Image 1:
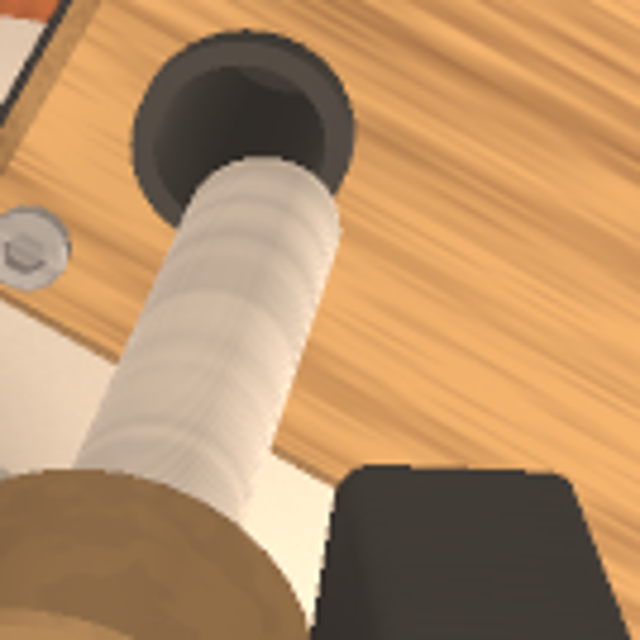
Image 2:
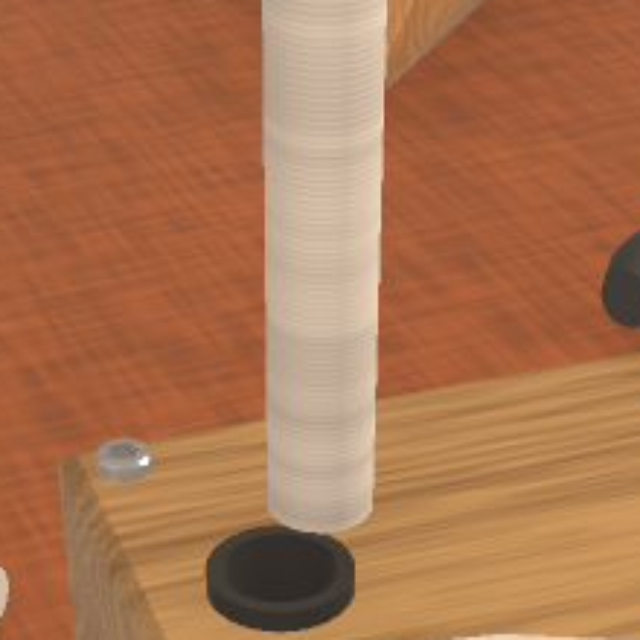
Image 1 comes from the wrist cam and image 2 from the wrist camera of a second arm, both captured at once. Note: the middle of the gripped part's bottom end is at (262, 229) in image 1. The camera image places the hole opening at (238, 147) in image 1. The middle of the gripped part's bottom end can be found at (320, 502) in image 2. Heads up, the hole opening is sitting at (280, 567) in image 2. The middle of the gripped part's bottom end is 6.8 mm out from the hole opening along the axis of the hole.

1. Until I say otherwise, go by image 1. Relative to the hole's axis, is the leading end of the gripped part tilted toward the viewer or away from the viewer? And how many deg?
1° toward

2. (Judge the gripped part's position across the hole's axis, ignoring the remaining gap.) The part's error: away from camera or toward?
Away from the camera.

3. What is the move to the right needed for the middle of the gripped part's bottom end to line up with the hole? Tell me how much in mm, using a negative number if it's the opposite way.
-3.3

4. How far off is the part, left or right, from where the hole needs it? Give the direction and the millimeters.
3.3 mm right
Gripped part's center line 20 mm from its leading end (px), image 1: (205, 375)
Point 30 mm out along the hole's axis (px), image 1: (149, 351)
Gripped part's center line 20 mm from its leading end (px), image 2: (321, 299)
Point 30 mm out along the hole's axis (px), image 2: (275, 263)
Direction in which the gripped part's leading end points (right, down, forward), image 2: [-0.02, 0.72, 0.69]
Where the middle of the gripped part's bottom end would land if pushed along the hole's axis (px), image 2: (320, 566)
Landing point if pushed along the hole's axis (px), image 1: (278, 187)
